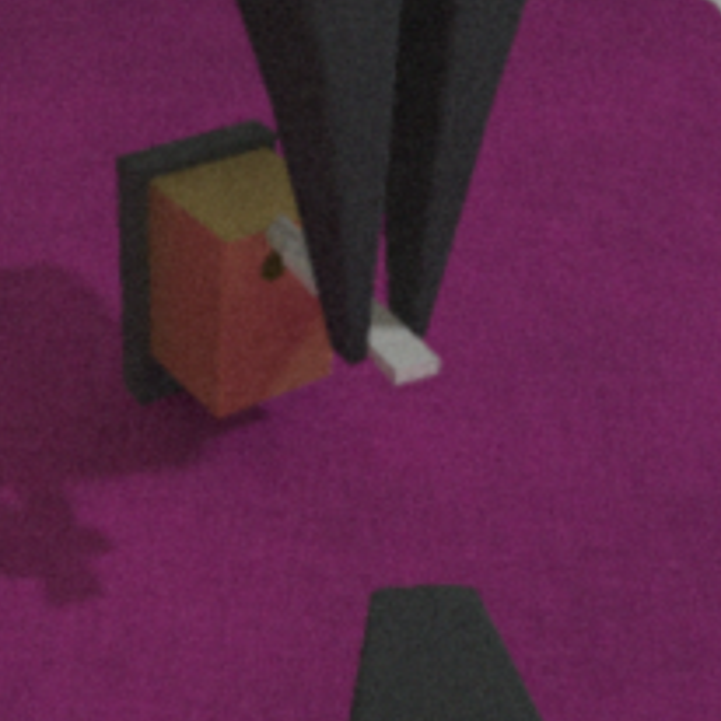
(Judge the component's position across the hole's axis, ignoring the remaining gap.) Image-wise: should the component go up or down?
Down
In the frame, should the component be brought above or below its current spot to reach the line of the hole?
Below
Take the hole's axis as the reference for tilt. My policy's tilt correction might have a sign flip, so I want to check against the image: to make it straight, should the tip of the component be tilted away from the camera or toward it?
The tip should be tilted toward the camera.
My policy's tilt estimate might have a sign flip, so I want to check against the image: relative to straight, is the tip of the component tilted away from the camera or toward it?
The tip is tilted away from the camera.
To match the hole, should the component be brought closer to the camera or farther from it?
Farther
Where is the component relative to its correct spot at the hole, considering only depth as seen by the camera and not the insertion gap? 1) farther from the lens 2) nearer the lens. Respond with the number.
2
